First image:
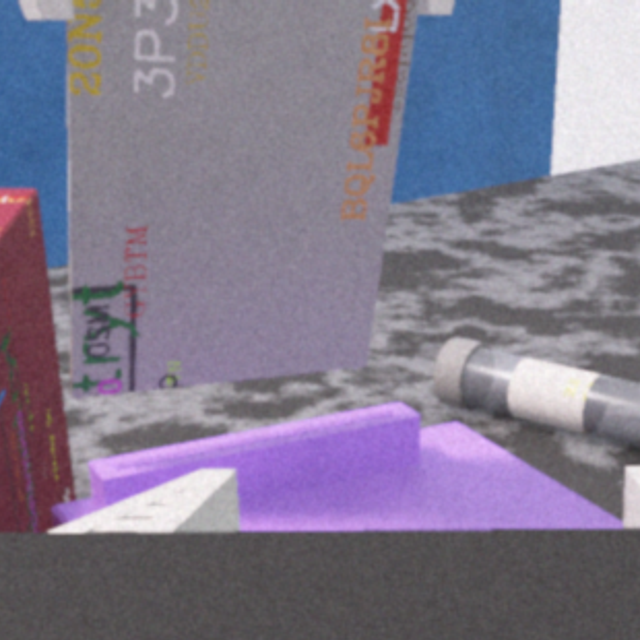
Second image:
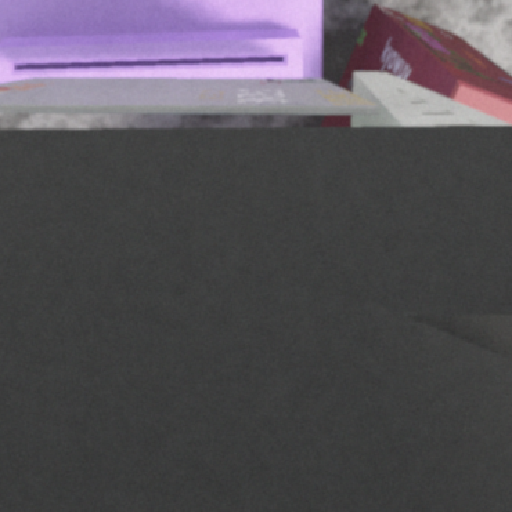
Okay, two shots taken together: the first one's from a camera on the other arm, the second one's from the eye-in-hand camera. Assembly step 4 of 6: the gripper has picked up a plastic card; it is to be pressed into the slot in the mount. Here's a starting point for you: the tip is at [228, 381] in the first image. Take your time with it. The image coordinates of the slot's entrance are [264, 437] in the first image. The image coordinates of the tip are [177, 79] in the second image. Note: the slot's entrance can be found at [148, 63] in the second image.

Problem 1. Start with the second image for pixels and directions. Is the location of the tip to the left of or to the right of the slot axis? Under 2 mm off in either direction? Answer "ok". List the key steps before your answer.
Tip at [177, 79], slot at [148, 63]
Gap along the axis ≈ 11.6 mm
Pushed straight in, it lands at [178, 66]
Its miss has a component of 29.7 px to the right
Scale that way ≈ 4.99 px/mm
Offset = 29.7 / 4.99 = 6.0 mm
=> Right
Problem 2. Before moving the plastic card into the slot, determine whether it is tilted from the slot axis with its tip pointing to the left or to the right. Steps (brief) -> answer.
Tip at [177, 79]
50 mm back along its center line: [154, 92]
If it were straight, that would be at [172, 160]
The difference has a component of 18.1 px to the left
At about 7.03 px/mm, that's 18.1 / 7.03 = 2.6 mm
Its back end leans asin(2.6 / 50) = 3° that way, so its tip points to the right
=> Right
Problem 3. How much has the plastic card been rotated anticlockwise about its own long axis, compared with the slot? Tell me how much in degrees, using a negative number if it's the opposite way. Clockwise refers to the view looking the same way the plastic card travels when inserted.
-2
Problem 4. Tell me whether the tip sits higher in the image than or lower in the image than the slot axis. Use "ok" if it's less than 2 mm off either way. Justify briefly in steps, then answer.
Tip at [177, 79], slot at [148, 63]
Gap along the axis ≈ 11.6 mm
Pushed straight in, it lands at [178, 66]
Its miss has a component of 2.9 px toward the bottom of the picture
Scale that way ≈ 4.86 px/mm
Offset = 2.9 / 4.86 = 0.6 mm
=> ok
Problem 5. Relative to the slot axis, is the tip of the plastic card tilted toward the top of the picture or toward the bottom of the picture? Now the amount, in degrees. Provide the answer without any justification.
11° down
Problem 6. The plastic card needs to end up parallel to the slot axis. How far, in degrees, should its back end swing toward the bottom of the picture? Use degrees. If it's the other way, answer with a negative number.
11
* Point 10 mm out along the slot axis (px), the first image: [262, 385]
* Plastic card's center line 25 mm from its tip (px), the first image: [238, 248]
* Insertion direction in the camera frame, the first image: [-0.04, 0.90, 0.43]
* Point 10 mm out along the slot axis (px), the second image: [146, 75]
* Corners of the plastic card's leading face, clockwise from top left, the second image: [43, 77], [313, 78], [313, 82], [43, 81]
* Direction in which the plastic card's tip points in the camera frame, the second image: [0.05, -0.05, 1.00]
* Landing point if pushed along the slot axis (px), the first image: [232, 442]
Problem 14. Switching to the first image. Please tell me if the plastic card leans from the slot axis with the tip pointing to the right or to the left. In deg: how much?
7° left
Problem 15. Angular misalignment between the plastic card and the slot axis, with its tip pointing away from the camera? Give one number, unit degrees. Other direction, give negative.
9
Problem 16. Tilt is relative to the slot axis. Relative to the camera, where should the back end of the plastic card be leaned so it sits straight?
Away from the camera
